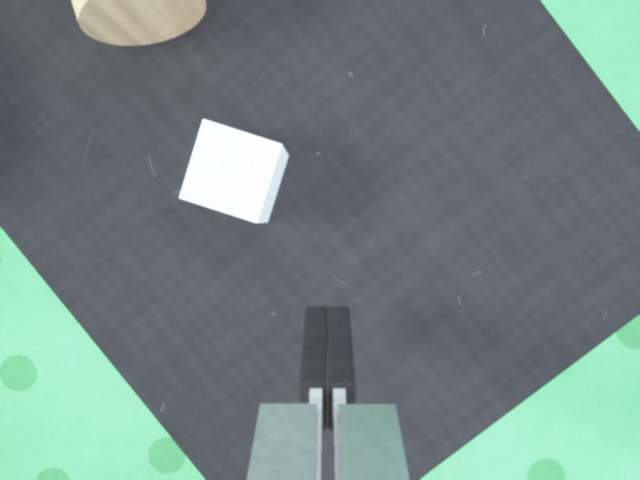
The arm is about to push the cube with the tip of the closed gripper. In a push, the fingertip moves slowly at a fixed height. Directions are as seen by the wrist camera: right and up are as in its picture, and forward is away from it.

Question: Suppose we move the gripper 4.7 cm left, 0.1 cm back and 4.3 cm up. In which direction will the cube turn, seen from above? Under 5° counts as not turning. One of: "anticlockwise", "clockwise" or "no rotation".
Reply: clockwise
